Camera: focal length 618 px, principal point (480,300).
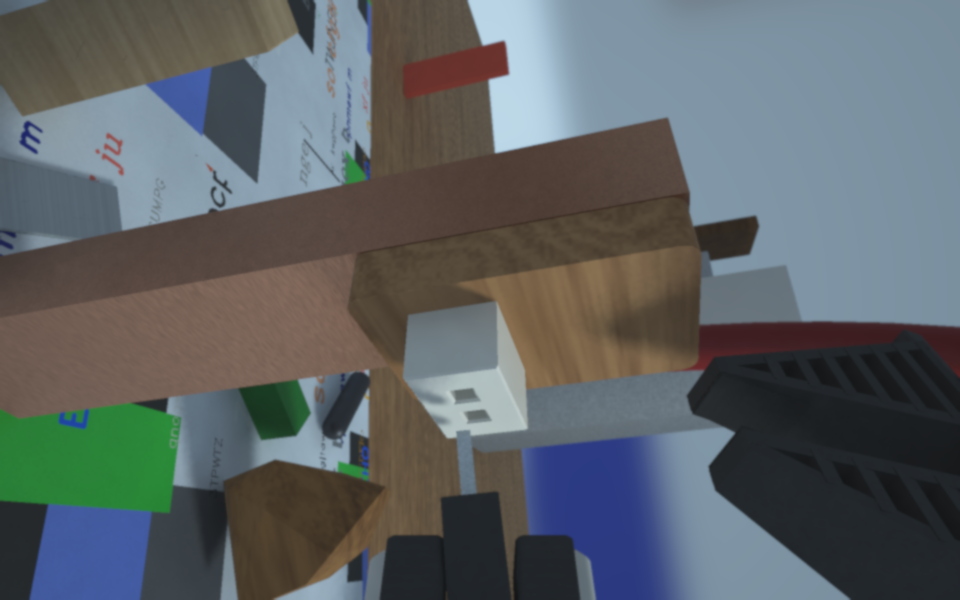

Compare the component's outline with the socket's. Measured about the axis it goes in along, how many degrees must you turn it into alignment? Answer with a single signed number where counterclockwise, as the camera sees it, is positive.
+15 degrees
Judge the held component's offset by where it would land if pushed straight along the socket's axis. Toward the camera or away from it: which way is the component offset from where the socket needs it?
Away
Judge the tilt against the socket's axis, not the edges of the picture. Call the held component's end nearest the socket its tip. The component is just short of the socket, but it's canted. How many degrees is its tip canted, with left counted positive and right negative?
+6°
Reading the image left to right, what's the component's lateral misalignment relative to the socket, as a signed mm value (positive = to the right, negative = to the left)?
-1 mm
